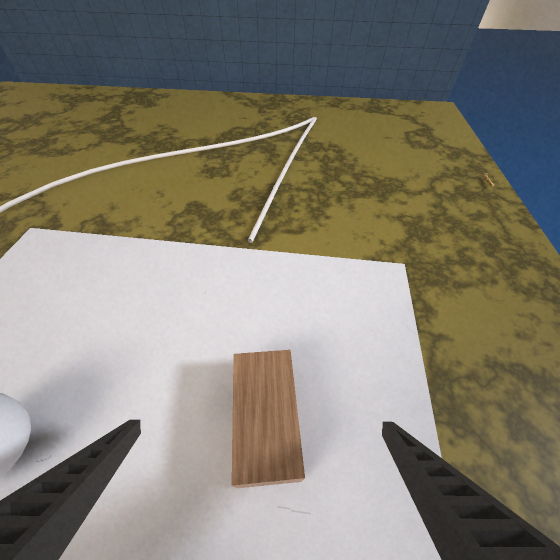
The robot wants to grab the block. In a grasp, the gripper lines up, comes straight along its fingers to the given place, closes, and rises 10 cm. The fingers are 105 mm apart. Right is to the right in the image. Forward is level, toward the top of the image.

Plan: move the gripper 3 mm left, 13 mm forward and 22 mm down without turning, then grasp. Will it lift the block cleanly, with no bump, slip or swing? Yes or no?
Yes

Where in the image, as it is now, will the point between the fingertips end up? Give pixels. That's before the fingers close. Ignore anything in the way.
(257, 409)

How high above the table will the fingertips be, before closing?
12 mm
